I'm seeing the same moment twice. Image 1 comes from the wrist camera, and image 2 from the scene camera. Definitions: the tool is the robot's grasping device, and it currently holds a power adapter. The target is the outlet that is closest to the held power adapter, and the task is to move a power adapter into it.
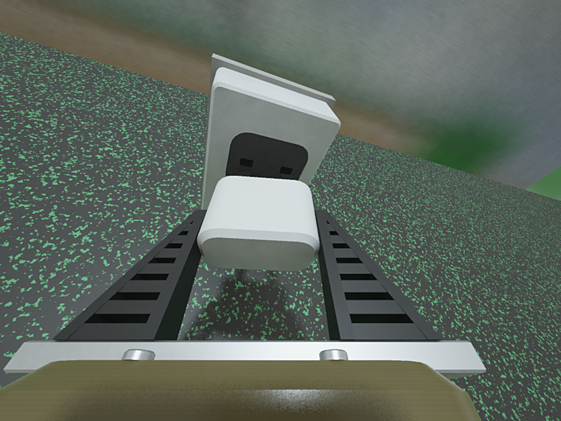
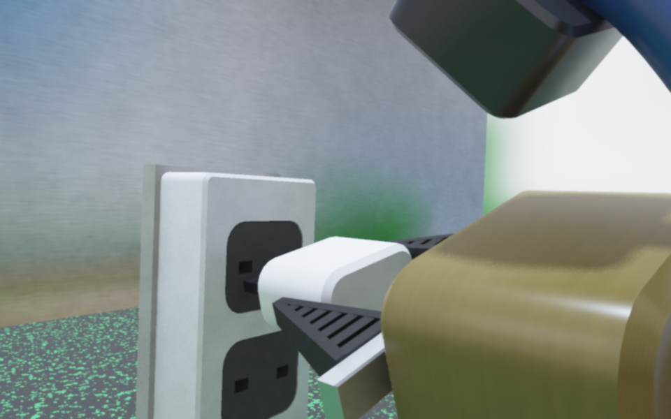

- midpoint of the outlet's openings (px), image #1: [266, 166]
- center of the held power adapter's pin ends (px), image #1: [265, 175]
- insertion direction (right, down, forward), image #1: [-0.13, -0.73, 0.67]
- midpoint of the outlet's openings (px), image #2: [266, 265]
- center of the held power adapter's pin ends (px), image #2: [273, 273]
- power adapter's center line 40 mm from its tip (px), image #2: [353, 288]
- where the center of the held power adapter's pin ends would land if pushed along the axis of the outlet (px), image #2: [266, 272]
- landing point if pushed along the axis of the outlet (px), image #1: [265, 171]

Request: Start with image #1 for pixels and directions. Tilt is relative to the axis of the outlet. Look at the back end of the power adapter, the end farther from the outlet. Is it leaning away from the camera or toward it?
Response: Toward it

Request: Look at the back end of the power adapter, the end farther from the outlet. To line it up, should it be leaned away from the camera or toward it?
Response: Away

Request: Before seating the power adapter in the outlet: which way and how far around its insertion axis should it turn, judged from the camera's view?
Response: clockwise 14°

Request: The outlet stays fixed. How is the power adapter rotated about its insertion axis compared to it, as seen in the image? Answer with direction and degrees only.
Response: counterclockwise 14 degrees

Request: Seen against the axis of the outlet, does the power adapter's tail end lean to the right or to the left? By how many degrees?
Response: left, 7 degrees

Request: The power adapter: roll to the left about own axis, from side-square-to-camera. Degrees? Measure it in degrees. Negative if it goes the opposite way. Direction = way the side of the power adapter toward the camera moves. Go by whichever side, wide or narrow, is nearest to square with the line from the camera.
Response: 2

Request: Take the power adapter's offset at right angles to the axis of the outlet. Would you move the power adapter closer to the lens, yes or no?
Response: Yes

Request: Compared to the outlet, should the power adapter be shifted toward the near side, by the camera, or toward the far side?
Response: Toward the near side, 2.7 mm.

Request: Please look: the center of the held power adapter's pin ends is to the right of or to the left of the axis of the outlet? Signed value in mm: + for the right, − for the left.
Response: -1.1

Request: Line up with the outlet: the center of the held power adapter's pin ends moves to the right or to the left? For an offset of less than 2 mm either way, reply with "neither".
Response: neither

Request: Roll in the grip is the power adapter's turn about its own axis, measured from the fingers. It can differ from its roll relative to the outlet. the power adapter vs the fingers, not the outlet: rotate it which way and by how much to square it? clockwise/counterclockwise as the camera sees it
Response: counterclockwise, 5°

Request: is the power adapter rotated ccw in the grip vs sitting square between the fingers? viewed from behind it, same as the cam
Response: no

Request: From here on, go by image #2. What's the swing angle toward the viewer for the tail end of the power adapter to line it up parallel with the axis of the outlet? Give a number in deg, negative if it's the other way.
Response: -8
